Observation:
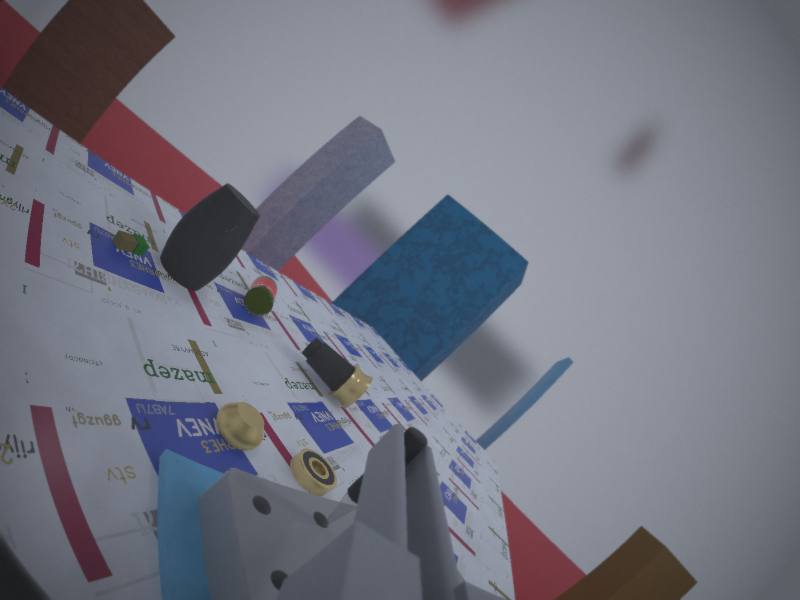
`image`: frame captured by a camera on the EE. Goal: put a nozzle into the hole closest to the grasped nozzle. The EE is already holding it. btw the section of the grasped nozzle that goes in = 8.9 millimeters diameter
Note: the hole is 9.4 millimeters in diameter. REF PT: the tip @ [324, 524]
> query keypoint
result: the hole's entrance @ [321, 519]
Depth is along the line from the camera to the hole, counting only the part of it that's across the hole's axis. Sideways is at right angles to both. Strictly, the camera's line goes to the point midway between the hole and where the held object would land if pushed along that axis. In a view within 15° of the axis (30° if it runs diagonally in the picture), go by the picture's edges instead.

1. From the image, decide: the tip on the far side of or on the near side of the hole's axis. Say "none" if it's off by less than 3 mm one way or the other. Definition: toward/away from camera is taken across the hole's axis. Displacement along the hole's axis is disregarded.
none
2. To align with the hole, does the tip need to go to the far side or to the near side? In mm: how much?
Far side, 1.2 mm
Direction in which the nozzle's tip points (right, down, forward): [-0.66, 0.75, 0.00]
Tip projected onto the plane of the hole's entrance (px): [323, 525]
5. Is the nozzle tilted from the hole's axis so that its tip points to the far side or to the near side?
Far side
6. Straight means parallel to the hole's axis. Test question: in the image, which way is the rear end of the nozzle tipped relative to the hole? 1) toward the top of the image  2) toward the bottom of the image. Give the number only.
1
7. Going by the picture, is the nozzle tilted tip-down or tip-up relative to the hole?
tip-down
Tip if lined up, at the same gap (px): [322, 519]
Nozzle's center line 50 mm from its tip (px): [396, 457]
